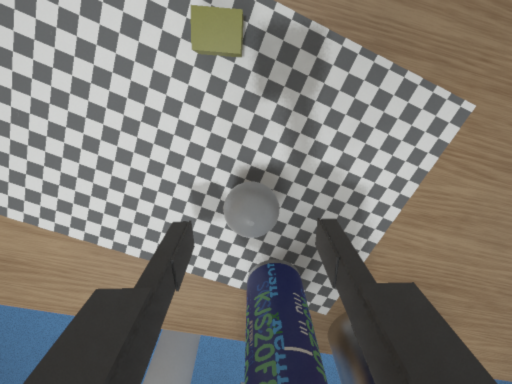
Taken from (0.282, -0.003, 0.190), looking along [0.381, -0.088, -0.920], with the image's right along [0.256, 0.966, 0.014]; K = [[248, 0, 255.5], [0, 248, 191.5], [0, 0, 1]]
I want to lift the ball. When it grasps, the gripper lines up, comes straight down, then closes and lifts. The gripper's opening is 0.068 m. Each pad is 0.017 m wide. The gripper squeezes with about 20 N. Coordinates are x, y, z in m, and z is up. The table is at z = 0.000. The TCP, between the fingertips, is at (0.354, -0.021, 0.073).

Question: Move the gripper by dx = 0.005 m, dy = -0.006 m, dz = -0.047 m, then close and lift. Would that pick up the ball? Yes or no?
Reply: Yes
